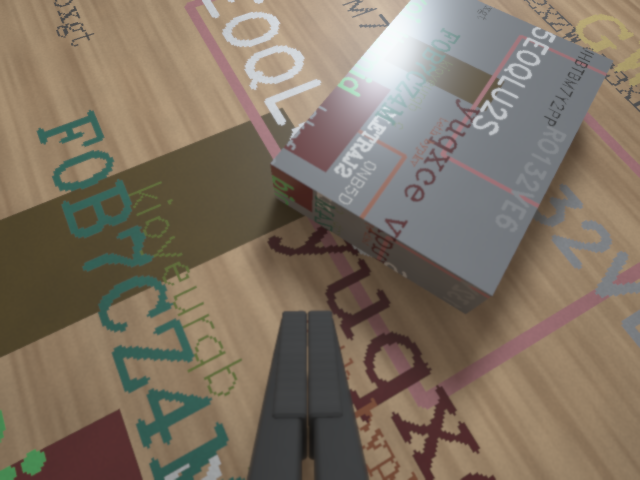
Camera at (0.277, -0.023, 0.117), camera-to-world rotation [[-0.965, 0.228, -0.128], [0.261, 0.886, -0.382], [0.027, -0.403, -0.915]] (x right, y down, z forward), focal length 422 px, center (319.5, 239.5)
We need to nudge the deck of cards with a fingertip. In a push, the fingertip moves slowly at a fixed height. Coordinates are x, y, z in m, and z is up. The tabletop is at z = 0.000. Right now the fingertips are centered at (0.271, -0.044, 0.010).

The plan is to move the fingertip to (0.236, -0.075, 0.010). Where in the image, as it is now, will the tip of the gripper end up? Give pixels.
(399, 197)

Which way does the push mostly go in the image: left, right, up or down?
up

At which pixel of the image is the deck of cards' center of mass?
(445, 128)

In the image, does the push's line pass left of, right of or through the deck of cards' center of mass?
Through it

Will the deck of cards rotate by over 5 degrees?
No

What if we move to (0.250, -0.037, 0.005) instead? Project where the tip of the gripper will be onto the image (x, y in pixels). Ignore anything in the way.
(392, 340)

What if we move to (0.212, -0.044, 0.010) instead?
(519, 272)

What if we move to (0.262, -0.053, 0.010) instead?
(332, 290)

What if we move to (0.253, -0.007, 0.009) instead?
(426, 470)
